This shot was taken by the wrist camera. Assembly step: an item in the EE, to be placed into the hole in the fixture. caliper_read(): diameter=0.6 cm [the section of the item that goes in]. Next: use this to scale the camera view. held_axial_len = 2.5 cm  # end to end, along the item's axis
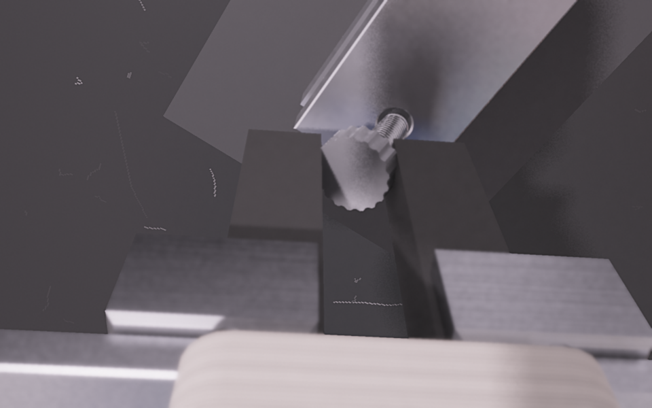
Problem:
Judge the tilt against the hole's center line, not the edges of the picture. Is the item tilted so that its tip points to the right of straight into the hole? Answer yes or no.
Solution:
yes
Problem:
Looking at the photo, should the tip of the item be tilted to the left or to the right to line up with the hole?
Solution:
To the left.
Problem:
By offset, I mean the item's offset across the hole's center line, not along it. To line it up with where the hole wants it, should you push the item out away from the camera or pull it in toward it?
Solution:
Push out
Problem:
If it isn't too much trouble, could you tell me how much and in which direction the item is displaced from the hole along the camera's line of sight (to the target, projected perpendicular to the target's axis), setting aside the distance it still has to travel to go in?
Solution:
0.7 mm toward the camera
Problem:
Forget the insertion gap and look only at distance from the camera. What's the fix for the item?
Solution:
Move it away from the camera.
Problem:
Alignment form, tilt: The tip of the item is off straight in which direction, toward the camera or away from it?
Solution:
The tip is off straight by 4.7° away from the camera.
